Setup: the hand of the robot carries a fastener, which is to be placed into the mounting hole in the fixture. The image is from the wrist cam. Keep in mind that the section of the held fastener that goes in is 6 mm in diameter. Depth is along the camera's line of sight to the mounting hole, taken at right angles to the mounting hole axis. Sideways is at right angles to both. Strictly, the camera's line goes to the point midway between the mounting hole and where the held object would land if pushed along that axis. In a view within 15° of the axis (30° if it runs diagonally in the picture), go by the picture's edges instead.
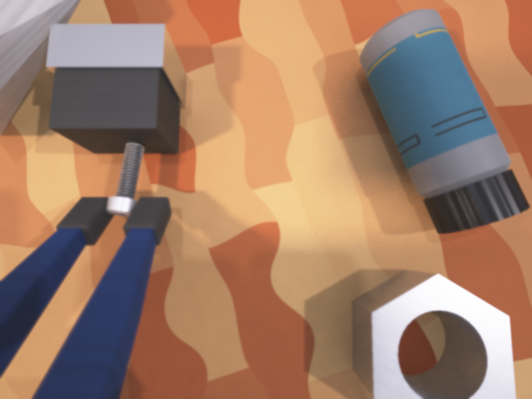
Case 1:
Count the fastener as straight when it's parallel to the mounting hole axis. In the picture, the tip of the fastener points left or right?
right

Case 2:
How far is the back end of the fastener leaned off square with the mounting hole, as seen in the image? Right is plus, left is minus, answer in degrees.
-6.9°
